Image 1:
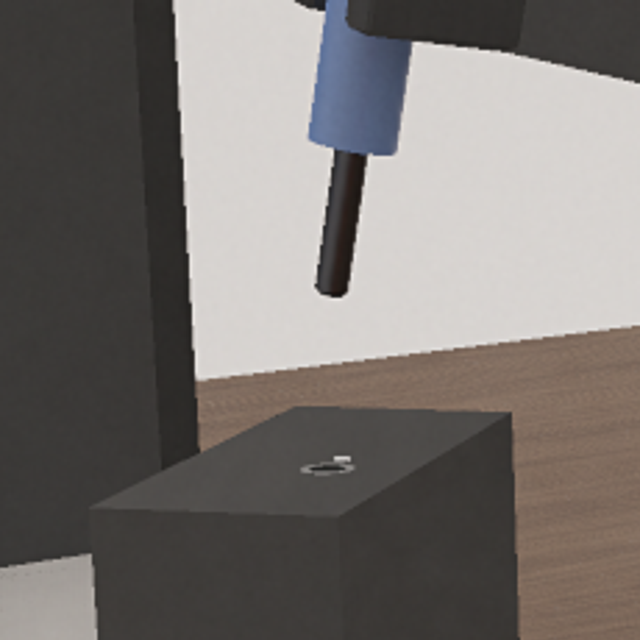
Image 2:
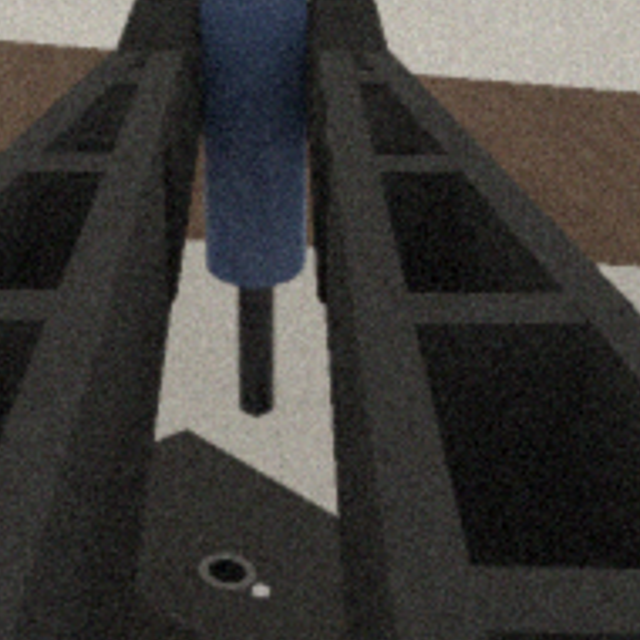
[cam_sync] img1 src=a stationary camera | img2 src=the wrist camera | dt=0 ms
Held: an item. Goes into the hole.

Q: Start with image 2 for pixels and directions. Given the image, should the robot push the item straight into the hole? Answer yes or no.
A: No. Tilt the item's top 6° to the right and 9° further from the camera, pivoting on its tip. Move the item 1.1 mm to the left and 1.8 mm further from the camera. Then guide it straight in.

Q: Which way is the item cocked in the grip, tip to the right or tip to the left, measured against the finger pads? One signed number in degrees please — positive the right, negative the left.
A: 0
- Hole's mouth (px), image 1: x=327, y=469
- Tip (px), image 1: x=330, y=294
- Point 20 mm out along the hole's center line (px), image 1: x=319, y=303
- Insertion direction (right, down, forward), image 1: [0.01, 0.97, 0.25]
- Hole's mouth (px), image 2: x=227, y=571
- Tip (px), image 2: x=256, y=409
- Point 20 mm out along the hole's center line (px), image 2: x=246, y=406
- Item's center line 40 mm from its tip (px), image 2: x=253, y=64
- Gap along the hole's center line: 20.8 mm
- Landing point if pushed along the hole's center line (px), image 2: x=236, y=582
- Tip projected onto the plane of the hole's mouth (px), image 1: x=338, y=465

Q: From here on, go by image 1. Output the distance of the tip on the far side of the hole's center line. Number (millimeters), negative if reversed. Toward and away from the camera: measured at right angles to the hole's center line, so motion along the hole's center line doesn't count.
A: +1.7

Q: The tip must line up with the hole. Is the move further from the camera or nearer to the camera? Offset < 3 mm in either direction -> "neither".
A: neither
